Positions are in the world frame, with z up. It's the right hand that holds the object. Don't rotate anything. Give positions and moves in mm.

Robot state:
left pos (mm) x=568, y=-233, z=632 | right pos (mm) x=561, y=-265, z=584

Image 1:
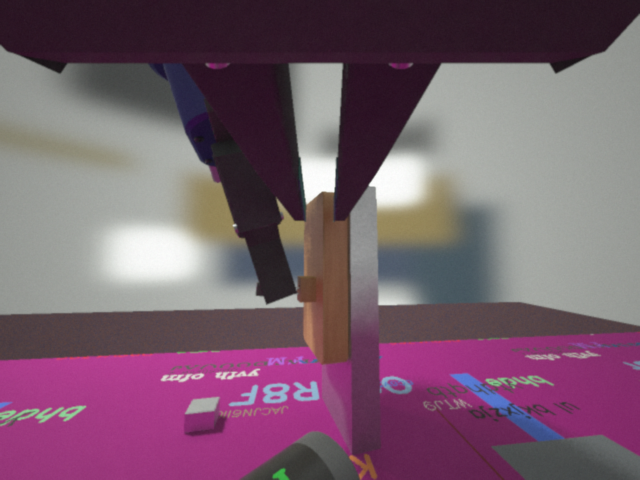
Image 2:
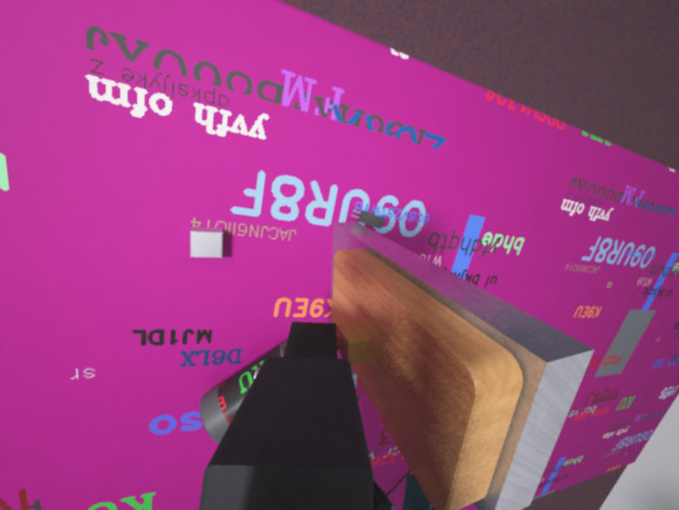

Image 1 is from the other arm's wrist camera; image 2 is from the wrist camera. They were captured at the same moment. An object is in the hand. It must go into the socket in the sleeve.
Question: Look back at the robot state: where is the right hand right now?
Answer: x=561, y=-265, z=584
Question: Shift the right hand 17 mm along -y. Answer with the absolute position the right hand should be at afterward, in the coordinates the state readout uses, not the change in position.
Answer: x=561, y=-282, z=584
